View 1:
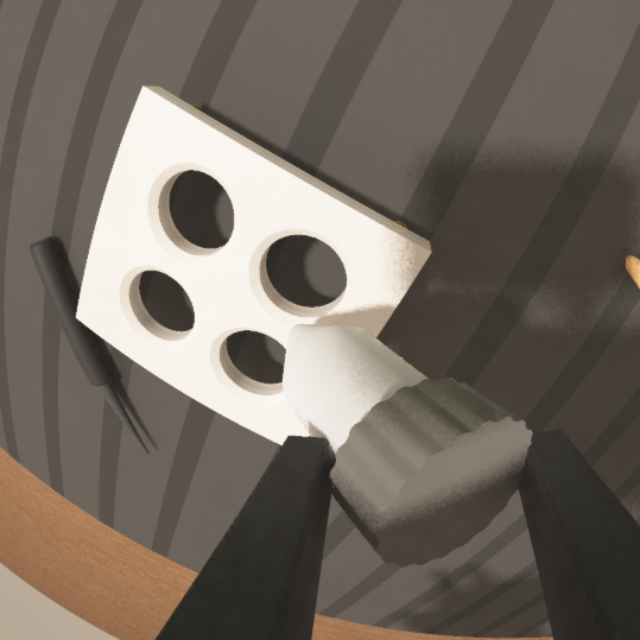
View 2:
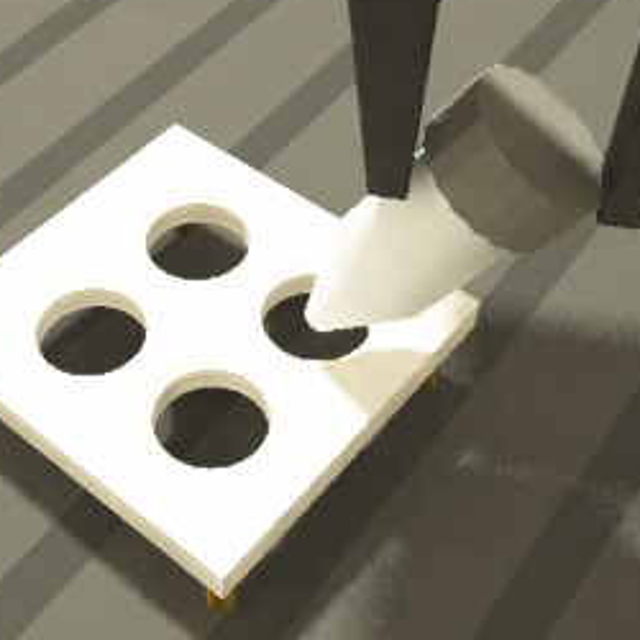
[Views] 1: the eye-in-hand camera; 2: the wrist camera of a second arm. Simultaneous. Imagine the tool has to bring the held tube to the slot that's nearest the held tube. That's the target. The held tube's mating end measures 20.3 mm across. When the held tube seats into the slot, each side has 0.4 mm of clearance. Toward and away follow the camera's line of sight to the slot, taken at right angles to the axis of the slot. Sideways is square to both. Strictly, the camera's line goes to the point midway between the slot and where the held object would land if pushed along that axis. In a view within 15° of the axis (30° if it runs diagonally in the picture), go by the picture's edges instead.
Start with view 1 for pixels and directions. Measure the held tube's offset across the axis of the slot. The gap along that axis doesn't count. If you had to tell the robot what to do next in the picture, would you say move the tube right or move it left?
I'd say move it left.
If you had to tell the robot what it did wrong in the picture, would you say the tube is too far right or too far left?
I'd say it's too far right.
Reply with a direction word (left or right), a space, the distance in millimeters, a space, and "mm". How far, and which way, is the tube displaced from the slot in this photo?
right 4.9 mm
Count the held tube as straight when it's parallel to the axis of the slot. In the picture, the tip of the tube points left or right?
left
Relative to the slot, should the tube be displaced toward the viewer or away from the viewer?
Toward the viewer
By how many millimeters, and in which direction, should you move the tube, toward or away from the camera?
7.6 mm toward the camera
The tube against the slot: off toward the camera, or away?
away
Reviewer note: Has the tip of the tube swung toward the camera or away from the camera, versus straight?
The tip has swung 19° away from the camera.
